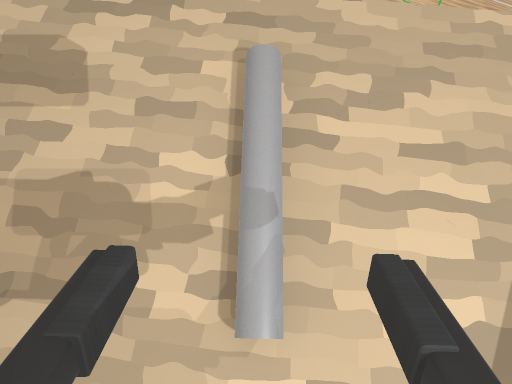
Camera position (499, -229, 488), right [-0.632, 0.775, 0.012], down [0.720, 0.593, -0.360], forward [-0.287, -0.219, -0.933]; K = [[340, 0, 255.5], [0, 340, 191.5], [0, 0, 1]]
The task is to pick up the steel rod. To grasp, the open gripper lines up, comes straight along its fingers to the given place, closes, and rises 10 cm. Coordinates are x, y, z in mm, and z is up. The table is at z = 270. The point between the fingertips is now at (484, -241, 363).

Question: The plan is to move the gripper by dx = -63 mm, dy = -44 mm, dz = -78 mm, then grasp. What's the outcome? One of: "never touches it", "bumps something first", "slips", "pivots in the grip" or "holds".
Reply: holds

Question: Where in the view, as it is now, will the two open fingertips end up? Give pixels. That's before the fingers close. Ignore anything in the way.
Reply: (197, 165) and (325, 169)

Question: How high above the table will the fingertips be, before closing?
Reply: 14 mm

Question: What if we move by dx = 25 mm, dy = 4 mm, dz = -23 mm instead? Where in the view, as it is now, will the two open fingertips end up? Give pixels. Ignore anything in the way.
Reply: (116, 328) and (325, 335)

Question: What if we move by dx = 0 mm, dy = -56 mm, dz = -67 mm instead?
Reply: (107, 221) and (250, 225)

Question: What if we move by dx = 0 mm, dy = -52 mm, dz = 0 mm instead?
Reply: (46, 179) and (257, 186)

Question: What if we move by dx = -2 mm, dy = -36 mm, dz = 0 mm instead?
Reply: (77, 200) and (293, 207)

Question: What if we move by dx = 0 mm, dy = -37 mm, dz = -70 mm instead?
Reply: (131, 242) and (276, 247)

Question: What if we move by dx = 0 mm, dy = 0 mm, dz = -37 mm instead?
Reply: (162, 276) and (343, 282)

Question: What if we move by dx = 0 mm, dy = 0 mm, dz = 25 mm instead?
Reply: (111, 249) and (396, 258)
